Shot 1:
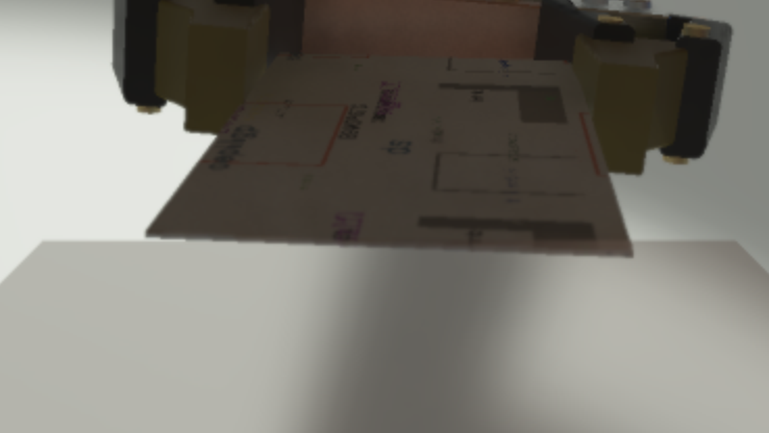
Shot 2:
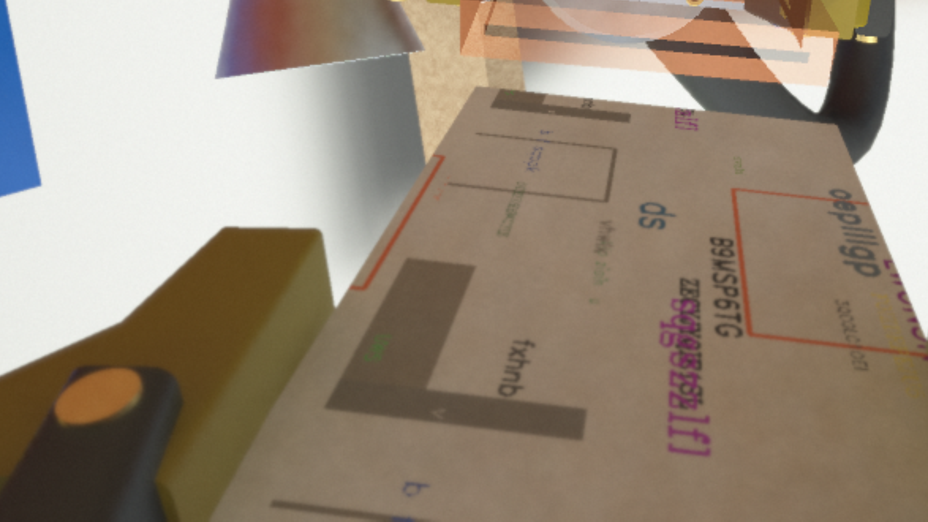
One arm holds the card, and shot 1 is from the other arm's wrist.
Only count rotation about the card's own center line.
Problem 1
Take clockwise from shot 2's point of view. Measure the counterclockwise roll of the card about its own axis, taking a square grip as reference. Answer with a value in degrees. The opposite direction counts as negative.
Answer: -4.7
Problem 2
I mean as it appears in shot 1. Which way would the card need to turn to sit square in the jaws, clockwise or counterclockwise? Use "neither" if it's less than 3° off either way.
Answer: Clockwise
